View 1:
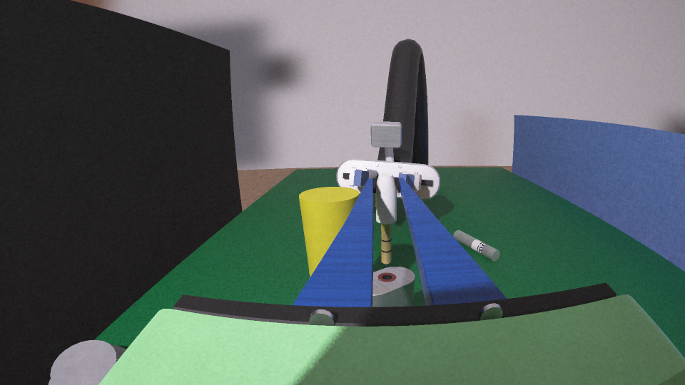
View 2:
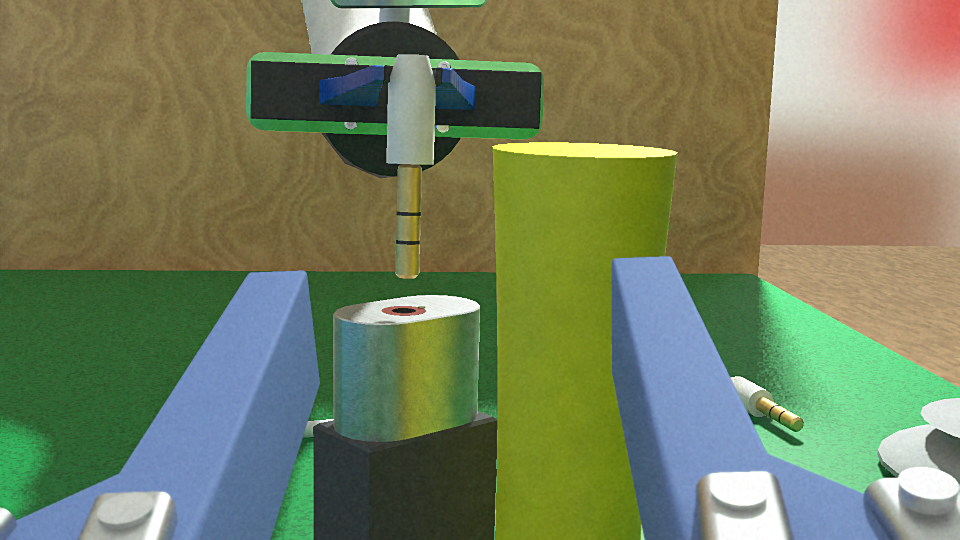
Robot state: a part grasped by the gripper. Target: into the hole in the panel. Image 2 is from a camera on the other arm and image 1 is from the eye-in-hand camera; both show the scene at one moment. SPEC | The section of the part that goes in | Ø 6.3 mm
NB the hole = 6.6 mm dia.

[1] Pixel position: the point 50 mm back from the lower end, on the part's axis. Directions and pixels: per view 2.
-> [411, 86]
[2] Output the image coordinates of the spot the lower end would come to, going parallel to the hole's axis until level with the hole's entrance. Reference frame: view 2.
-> [406, 312]
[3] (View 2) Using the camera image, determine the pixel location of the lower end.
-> [407, 277]
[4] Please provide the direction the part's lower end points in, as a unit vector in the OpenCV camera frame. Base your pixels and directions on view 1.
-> [0.06, 0.94, 0.33]
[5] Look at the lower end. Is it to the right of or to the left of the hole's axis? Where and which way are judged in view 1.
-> Left
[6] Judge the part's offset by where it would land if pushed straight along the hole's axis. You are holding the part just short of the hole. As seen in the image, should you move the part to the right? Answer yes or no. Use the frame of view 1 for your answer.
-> Yes
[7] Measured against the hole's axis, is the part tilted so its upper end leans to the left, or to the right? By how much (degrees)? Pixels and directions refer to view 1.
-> Left, 1°
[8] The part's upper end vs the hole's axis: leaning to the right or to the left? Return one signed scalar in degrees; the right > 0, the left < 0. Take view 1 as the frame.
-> -1
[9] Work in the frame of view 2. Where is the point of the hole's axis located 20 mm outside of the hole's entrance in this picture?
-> [404, 237]
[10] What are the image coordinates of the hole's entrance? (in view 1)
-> [387, 277]
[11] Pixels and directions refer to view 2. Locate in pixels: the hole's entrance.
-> [403, 310]
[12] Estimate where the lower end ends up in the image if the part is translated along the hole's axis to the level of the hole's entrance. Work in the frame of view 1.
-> [385, 275]
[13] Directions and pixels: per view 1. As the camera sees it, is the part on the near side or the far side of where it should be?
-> the far side
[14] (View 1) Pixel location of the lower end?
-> [386, 262]
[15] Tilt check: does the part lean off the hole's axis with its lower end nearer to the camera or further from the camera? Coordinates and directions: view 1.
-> Further
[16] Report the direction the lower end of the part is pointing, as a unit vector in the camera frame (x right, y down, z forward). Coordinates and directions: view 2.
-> [-0.03, 0.99, 0.12]
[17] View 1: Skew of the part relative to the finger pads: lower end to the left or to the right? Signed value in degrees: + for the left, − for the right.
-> 0
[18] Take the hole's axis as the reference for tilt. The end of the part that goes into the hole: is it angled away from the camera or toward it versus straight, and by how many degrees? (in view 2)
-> Toward the camera, 4°
